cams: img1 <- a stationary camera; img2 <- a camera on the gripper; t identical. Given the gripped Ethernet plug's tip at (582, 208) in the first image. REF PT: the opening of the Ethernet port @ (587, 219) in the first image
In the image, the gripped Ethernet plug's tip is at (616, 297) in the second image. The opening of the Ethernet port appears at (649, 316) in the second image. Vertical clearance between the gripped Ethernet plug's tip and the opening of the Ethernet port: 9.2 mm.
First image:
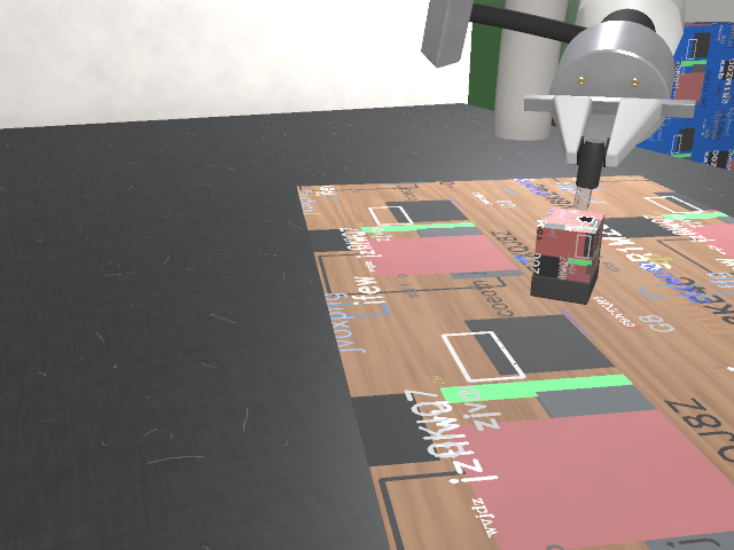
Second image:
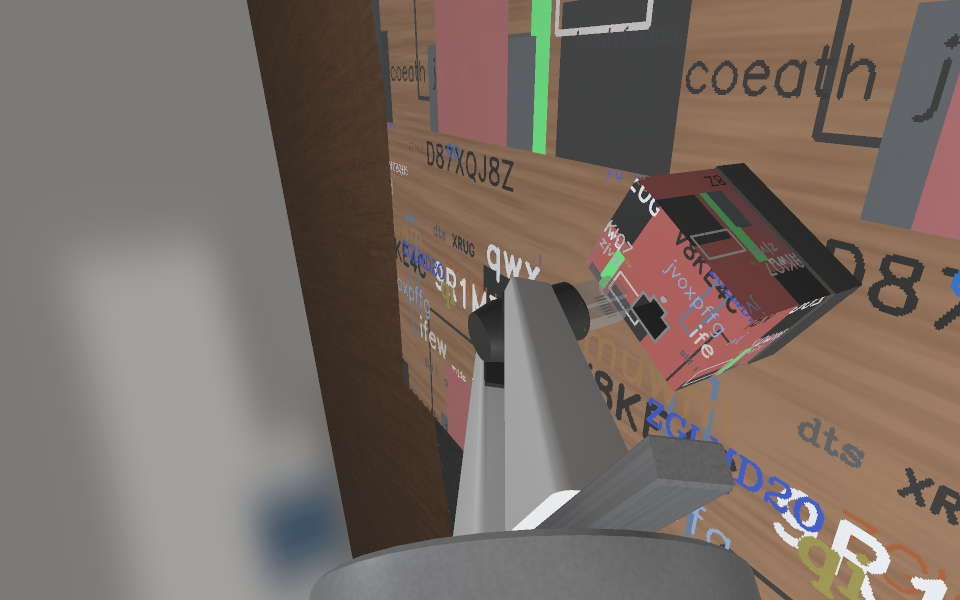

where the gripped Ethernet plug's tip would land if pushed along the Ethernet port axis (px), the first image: (580, 221)
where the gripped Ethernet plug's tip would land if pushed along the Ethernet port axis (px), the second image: (640, 291)
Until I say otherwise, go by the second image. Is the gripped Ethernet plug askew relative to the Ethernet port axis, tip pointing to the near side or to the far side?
near side
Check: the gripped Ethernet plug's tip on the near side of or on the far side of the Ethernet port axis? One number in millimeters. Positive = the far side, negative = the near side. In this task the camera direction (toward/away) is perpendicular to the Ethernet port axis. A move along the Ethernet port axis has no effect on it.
0.6
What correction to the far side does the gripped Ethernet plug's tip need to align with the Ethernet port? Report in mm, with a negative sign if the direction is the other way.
-0.6
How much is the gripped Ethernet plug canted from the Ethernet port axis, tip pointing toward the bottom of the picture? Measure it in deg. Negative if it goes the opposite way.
-1
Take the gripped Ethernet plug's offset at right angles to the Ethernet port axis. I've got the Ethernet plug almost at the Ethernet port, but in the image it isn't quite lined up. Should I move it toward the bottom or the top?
bottom
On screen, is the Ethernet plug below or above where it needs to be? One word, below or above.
above
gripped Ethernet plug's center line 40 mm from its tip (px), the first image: (594, 146)
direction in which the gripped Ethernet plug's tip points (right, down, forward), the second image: [0.88, -0.23, 0.42]
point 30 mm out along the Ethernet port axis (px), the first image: (592, 174)
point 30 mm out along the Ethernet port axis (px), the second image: (566, 340)
